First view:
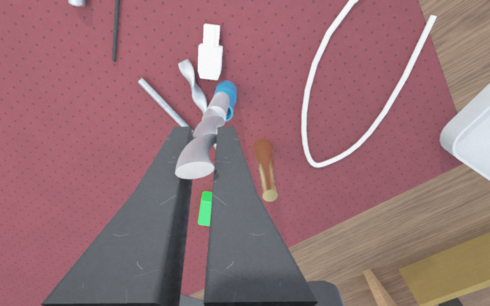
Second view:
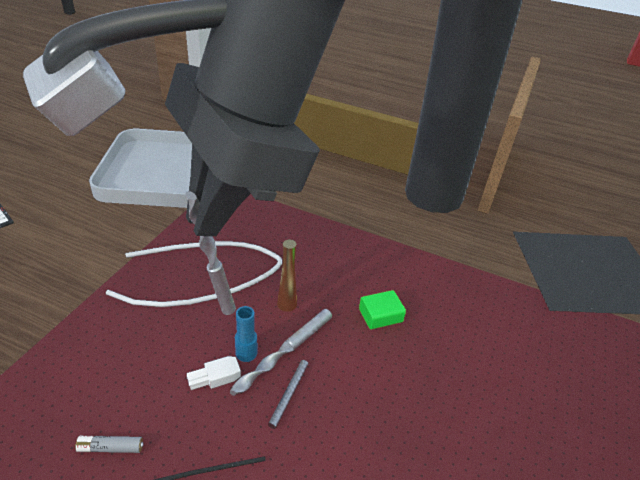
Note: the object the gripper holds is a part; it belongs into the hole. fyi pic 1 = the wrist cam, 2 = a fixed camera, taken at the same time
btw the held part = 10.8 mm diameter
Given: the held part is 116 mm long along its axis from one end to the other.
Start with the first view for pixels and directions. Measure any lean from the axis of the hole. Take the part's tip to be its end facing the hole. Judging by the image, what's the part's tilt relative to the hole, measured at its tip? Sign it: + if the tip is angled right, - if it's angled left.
2°
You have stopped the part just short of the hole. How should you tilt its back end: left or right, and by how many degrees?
Right, 2°
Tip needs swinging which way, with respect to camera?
Toward the camera.
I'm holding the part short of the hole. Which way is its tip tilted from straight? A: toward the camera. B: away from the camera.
B
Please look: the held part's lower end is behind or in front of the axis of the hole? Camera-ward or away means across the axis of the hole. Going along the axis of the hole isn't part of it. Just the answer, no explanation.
in front
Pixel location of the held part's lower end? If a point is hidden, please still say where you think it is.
x=221, y=99
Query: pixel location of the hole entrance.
x=223, y=112
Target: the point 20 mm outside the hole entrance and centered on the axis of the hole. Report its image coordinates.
x=221, y=124
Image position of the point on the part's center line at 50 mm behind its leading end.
x=215, y=116
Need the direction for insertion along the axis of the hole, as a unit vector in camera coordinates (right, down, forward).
[-0.02, -0.50, 0.87]
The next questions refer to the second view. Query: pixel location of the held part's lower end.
x=229, y=310
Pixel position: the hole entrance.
x=245, y=313
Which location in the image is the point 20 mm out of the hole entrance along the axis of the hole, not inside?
x=244, y=295
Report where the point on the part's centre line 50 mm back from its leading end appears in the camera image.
x=214, y=267
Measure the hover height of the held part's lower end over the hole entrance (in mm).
10.1 mm
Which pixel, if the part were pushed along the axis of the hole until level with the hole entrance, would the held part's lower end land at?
x=229, y=318
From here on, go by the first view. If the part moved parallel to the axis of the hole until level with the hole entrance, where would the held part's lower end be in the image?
x=222, y=95
